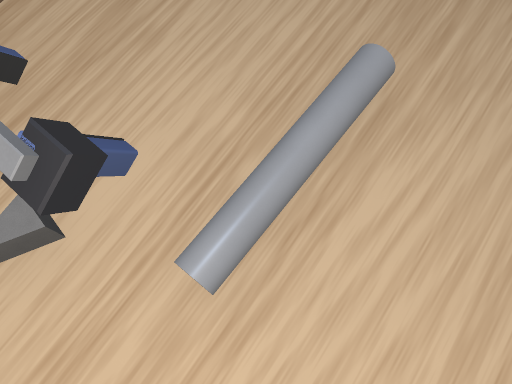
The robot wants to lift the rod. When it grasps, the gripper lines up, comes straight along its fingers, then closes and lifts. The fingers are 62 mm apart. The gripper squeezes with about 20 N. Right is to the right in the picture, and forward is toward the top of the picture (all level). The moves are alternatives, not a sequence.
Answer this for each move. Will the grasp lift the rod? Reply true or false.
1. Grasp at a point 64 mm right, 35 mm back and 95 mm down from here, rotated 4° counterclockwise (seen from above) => true
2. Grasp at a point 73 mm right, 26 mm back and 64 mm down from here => false
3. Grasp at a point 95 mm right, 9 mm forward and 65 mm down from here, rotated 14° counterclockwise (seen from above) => false
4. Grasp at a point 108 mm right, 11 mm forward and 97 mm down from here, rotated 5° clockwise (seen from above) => true
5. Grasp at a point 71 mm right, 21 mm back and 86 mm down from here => true
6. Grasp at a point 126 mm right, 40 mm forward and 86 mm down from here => true
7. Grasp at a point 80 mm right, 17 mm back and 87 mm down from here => true
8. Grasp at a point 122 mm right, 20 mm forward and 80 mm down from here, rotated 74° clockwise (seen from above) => false
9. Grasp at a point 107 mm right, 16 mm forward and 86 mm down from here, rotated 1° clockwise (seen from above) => true
